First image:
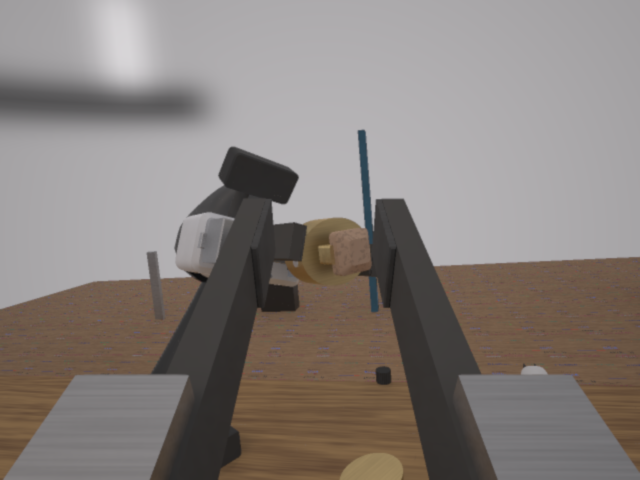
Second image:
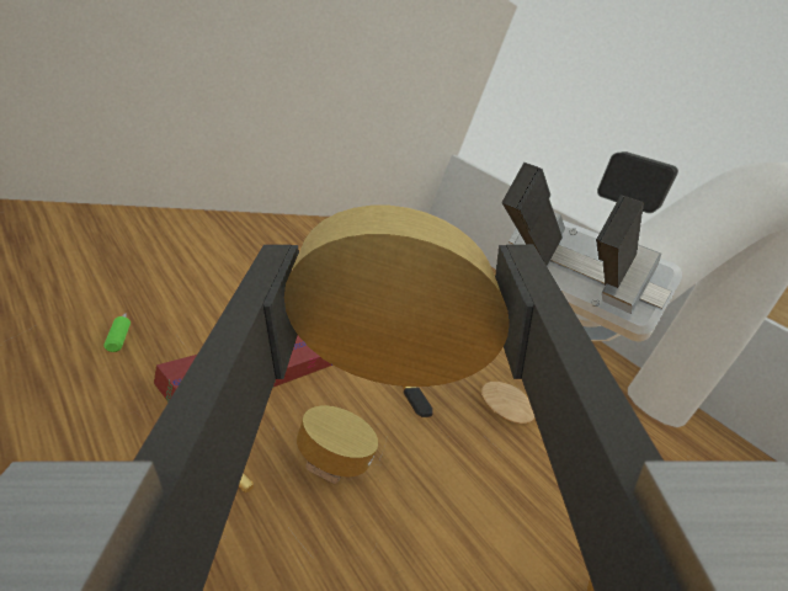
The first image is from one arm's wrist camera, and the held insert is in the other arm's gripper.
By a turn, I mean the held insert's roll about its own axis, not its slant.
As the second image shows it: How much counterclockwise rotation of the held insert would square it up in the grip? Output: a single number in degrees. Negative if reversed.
19
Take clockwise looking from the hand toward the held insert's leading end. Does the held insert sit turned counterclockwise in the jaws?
no
